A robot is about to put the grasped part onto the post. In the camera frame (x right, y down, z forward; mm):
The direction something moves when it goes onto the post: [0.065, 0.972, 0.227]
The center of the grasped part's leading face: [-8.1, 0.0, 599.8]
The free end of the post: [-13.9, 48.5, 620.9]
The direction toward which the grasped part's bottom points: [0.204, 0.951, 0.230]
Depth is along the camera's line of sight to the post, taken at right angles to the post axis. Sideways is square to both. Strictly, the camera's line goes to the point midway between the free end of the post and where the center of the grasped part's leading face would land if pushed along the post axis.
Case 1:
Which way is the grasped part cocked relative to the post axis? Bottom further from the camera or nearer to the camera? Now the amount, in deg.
0°
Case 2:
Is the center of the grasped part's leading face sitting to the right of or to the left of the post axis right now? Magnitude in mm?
right, 8.8 mm
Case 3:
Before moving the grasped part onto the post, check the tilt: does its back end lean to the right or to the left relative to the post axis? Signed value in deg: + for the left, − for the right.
8
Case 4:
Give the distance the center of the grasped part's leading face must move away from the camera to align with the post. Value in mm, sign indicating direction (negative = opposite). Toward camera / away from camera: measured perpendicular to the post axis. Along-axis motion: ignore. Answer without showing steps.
9.9
